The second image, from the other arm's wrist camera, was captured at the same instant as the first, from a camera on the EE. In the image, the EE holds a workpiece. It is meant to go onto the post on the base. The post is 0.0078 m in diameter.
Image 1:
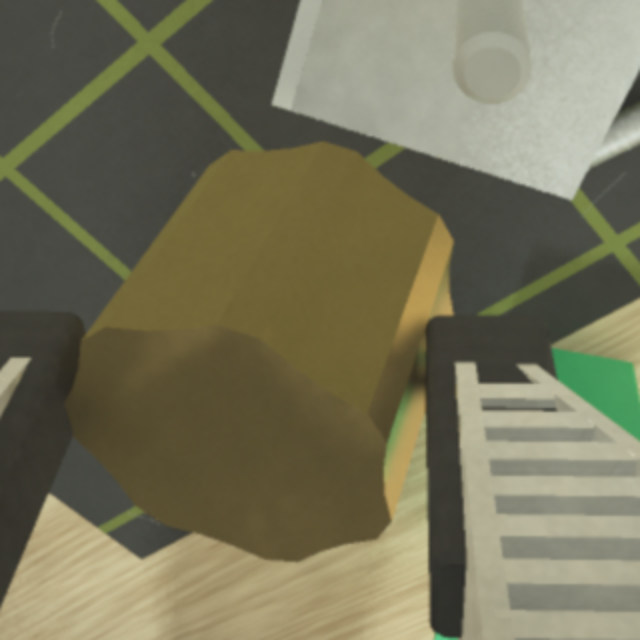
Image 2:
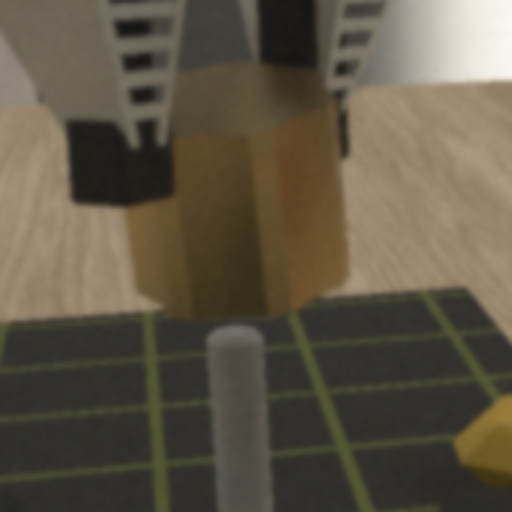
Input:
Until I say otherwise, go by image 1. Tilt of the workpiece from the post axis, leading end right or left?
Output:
Right
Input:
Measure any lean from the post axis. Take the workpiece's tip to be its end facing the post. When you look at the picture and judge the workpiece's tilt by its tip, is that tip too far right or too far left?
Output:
The tip is too far right.
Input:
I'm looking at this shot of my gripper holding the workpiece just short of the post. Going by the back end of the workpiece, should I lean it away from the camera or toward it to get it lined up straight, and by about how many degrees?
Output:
Toward the camera, 5°
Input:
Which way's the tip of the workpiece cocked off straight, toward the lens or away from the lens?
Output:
Toward
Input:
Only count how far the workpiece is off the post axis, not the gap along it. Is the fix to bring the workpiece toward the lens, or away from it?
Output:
Toward the lens, 15.4 mm.
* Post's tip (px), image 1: x=492, y=73
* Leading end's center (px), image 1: x=320, y=259
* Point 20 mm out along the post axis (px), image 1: x=496, y=176
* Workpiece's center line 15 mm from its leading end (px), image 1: x=265, y=370
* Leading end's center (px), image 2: x=244, y=275
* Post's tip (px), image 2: x=234, y=331
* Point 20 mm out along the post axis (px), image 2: x=225, y=193
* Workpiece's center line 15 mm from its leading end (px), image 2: x=231, y=166
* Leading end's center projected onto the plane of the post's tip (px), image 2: x=250, y=374
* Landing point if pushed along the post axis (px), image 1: x=337, y=187
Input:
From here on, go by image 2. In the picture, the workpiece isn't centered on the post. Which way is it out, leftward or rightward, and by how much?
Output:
Rightward, 1.9 mm
